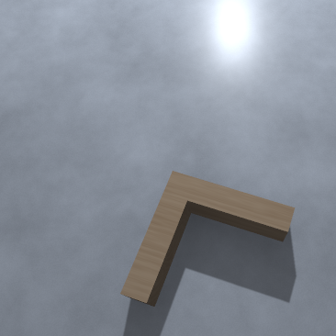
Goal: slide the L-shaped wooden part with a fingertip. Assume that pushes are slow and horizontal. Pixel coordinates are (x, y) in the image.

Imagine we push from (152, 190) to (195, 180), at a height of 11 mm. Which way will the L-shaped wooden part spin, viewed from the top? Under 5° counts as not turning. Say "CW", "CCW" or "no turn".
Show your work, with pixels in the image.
In the image, it goes mostly right.
The center of mass is at (198, 225).
The push's line passes above the center of mass.
Pushing right, above the center of mass, turns it clockwise.
Answer: CW
